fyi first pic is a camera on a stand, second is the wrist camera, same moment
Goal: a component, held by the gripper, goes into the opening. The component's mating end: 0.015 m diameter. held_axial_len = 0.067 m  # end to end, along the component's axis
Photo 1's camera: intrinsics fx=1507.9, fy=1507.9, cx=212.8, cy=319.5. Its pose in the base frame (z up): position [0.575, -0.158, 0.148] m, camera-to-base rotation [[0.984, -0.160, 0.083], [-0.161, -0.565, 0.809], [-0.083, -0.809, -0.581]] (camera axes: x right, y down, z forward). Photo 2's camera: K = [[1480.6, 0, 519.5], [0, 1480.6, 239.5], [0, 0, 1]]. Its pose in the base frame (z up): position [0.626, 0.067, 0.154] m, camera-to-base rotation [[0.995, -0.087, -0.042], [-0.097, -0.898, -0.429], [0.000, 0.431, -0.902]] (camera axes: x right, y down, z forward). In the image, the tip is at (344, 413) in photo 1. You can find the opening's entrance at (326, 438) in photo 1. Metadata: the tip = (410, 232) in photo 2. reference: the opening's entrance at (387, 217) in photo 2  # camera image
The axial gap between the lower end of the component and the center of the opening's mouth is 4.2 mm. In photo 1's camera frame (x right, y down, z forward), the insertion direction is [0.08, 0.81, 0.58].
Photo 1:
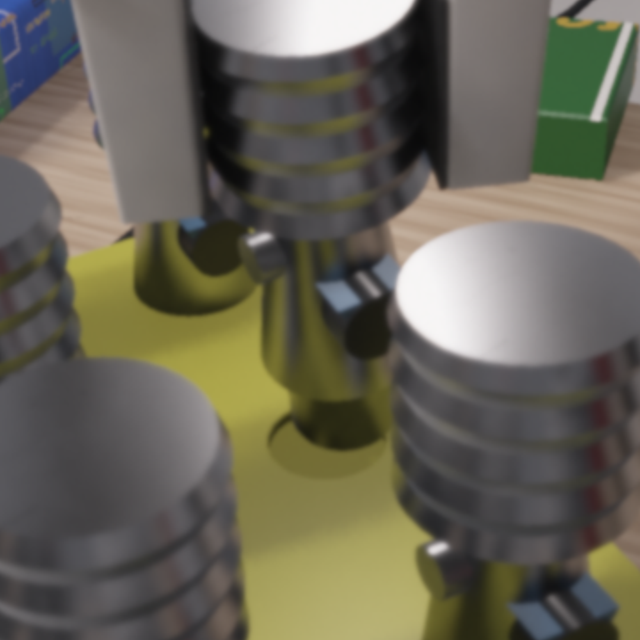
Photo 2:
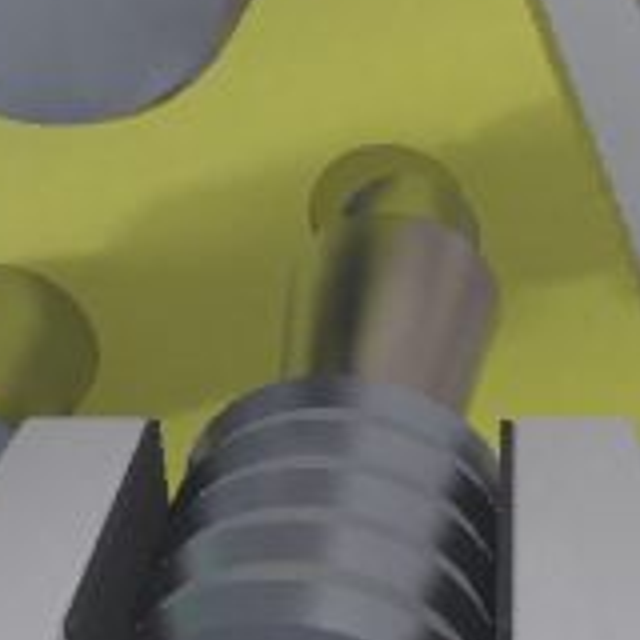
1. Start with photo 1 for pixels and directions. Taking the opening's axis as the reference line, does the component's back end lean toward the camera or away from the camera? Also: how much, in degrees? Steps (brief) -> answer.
Tip at (344, 413)
50 mm back along its center line: (315, 119)
If it were straight, that would be at (331, 93)
The difference has a component of 22.0 px toward the camera
At about 3.95 px/mm, that's 22.0 / 3.95 = 5.6 mm
Its back end leans asin(5.6 / 50) = 6° that way, so its tip points away from the camera
Answer: toward, 6 degrees
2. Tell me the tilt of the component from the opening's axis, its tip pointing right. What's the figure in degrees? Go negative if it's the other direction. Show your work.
Tip at (344, 413)
50 mm back along its center line: (315, 119)
If it were straight, that would be at (331, 93)
The difference has a component of 17.9 px left
At about 8.41 px/mm, that's 17.9 / 8.41 = 2.1 mm
Its back end leans asin(2.1 / 50) = 2° that way, so its tip points right
Answer: 2
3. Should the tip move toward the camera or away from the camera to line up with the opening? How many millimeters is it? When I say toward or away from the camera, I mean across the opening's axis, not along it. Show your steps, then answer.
Photo 1: tip at (344, 413), opening at (326, 438)
Photo 2: tip at (410, 232), opening at (387, 217)
Let g be the gap along the axis, d the offset away from photo 1's camera, and s the offset to the right in photo 1
s ≈ 2.7 mm
In photo 1 it looks 3.4 mm out along the axis: 0.76 g + 0.65 d - 0.01 s = 3.4
In photo 2 it looks 1.2 mm out along the axis: 0.43 g - 0.9 d - 0.1 s = 1.2
Solving: g = 4.2 mm, d = 0.4 mm
Answer: toward, 0.4 mm
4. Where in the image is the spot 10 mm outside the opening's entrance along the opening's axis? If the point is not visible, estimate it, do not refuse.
(323, 383)
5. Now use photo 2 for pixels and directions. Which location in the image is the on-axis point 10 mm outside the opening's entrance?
(379, 258)
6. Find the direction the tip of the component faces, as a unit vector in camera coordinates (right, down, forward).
[0.05, -0.52, 0.85]
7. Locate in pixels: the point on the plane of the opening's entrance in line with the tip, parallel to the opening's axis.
(413, 216)
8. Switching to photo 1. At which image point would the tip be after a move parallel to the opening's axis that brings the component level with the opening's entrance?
(345, 436)
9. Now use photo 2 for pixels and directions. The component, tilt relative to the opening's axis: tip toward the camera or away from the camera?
toward
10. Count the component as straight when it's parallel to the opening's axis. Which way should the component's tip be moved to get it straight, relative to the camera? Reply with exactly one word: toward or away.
away
